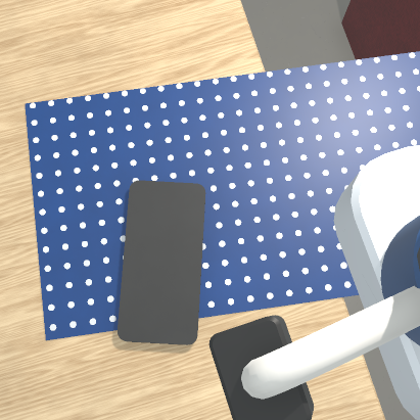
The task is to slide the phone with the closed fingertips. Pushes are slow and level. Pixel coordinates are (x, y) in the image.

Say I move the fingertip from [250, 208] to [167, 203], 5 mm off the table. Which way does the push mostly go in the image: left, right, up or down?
left

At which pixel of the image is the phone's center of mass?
[162, 261]

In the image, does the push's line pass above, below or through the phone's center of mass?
Above it

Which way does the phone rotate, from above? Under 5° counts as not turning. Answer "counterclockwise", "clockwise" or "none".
counterclockwise
